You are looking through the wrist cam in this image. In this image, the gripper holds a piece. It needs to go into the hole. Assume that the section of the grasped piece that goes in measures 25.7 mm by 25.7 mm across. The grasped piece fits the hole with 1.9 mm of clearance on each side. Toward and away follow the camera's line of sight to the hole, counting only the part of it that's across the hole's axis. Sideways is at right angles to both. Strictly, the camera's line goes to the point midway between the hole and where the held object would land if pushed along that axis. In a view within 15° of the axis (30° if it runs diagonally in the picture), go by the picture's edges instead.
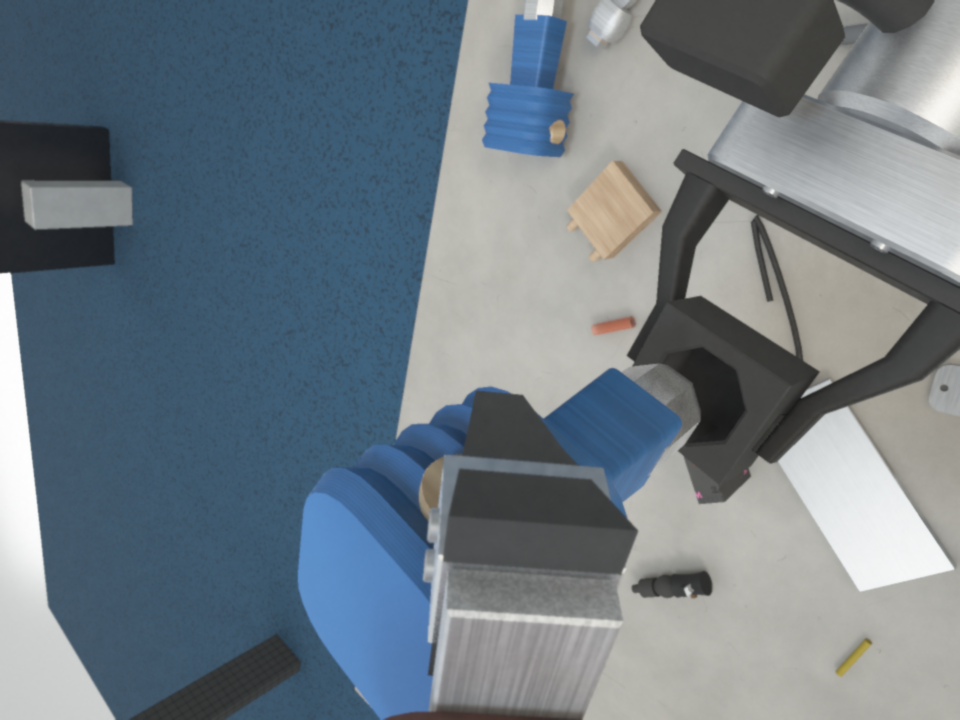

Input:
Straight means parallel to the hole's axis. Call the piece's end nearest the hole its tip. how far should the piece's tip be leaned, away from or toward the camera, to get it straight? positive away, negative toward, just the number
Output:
+6°

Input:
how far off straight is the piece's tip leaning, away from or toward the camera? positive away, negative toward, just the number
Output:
-6°

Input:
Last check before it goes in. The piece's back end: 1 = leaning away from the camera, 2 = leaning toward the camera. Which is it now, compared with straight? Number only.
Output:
1

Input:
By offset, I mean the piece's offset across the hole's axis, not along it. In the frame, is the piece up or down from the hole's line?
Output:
It's up from the line in the frame.

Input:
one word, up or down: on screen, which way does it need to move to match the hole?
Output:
down

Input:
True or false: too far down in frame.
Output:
False

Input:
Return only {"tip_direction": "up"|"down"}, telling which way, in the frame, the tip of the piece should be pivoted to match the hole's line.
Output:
{"tip_direction": "down"}

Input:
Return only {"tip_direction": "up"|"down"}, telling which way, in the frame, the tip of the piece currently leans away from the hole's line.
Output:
{"tip_direction": "up"}

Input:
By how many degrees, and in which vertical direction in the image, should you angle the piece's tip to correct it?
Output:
10° down

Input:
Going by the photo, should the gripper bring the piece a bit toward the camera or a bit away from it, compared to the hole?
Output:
A bit toward the camera, 1.7 mm.

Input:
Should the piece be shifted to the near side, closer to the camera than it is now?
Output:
Yes
